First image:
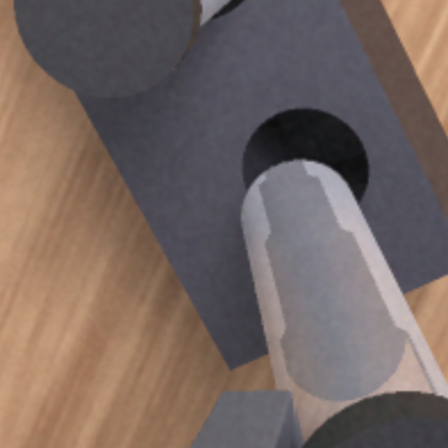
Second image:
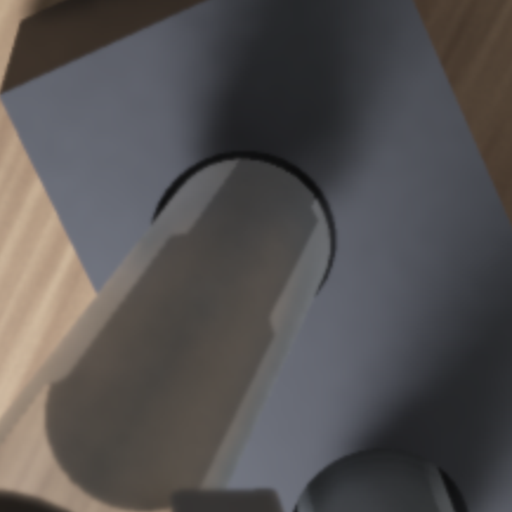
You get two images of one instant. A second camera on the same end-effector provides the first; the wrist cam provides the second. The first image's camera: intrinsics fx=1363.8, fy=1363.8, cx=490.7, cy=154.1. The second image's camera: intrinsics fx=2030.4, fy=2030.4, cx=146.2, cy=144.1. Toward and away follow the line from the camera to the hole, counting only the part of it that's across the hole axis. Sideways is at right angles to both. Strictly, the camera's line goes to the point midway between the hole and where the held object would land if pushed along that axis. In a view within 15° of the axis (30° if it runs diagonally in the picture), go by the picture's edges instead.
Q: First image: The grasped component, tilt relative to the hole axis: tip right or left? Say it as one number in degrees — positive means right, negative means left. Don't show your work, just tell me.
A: -12
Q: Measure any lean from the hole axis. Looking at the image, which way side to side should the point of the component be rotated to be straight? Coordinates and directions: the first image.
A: Right
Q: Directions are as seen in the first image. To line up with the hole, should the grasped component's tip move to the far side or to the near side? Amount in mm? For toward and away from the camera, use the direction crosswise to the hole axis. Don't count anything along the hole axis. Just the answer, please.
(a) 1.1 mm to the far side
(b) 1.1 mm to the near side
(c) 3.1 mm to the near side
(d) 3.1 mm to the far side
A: c
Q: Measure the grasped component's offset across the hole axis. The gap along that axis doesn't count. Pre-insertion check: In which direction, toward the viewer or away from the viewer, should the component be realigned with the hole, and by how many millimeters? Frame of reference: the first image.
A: Toward the viewer, 3.1 mm
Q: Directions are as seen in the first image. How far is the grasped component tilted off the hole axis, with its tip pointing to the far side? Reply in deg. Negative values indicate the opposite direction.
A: 6
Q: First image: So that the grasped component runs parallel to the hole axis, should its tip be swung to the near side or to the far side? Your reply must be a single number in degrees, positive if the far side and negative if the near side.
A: -6
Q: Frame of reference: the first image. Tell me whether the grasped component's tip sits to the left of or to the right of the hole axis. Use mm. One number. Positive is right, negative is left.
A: 1.5
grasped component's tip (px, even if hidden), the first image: [298, 213]
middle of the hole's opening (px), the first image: [305, 169]
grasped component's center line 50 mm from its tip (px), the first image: [345, 348]
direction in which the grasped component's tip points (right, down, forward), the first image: [-0.24, -0.25, 0.94]
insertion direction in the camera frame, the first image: [-0.01, -0.27, 0.96]
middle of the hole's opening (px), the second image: [242, 241]
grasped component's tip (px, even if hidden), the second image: [248, 238]
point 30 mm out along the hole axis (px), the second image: [261, 339]
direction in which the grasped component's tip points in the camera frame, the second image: [0.22, -0.24, 0.95]
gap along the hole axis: 10.5 mm
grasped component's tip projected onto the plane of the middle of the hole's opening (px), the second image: [242, 208]
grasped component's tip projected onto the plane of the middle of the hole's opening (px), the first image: [307, 191]
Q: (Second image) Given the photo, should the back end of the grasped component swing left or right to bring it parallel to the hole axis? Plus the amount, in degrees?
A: right, 13°
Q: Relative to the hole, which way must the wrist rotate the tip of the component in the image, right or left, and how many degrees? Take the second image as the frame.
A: Left, 13 degrees
